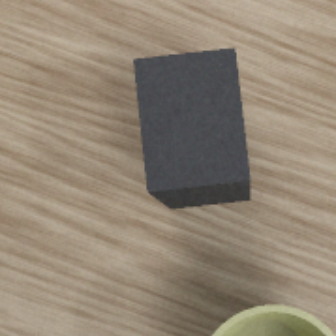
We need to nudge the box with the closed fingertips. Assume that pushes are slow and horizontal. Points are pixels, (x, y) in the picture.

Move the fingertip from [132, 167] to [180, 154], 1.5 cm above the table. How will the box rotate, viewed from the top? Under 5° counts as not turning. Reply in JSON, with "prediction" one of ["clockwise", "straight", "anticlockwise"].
{"prediction": "straight"}
